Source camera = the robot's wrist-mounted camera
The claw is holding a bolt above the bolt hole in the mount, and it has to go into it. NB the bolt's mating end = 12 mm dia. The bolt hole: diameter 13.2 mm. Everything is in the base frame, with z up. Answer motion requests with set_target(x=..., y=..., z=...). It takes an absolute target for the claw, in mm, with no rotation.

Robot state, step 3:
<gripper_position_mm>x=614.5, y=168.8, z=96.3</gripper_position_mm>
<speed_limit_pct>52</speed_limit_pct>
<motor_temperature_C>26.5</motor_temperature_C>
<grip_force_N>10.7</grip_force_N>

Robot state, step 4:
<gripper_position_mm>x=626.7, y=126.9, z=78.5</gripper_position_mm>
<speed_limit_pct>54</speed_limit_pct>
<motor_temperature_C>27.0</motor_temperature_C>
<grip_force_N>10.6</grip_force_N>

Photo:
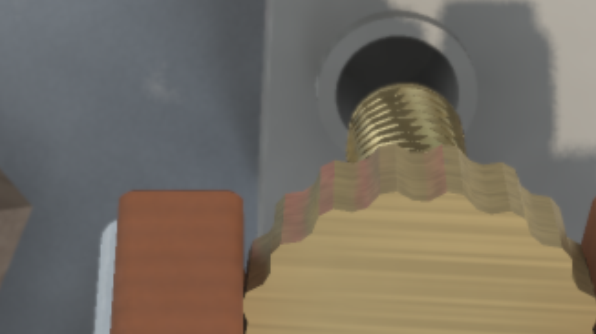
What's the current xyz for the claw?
x=626.7, y=126.9, z=78.5
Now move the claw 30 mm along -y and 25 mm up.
set_target(x=626.7, y=96.9, z=103.5)
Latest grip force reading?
10.6 N
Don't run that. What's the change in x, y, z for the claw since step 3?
x=12.2, y=-41.9, z=-17.8
